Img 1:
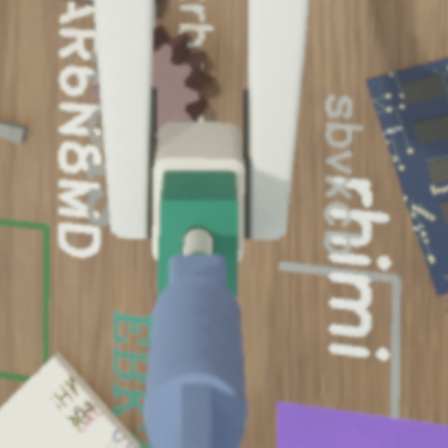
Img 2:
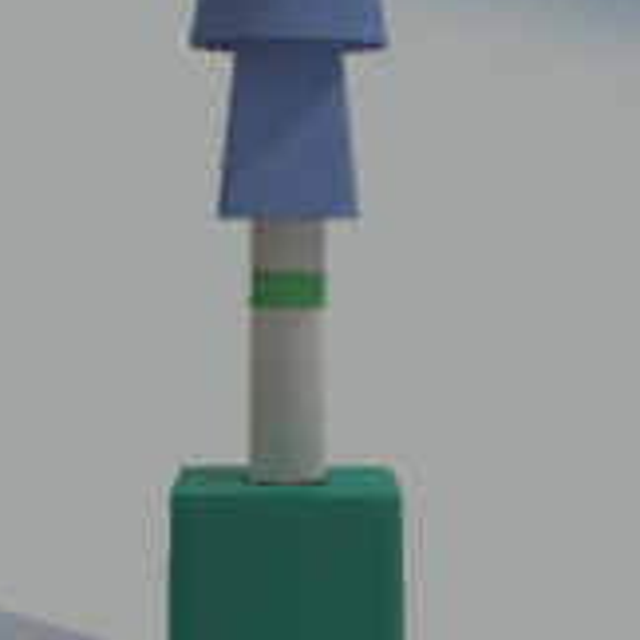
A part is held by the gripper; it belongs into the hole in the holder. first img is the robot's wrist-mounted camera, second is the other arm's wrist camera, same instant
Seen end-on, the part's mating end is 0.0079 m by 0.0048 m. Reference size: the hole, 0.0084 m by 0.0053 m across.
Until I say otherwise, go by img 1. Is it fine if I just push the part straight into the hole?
Yes. It's lined up and straight, so guide it straight in.
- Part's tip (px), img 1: [198, 250]
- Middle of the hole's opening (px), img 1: [198, 250]
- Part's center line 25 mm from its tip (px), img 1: [197, 315]
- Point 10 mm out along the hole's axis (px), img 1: [197, 274]
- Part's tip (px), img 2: [286, 476]
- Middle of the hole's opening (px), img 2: [286, 479]
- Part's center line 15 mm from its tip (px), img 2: [287, 230]
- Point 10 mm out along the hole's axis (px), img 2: [287, 313]
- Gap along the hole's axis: 0.1 mm
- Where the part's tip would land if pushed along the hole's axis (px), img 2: [286, 479]
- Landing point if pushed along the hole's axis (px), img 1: [198, 250]
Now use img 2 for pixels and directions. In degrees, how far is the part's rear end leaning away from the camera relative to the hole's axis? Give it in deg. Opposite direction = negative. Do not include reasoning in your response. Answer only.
0
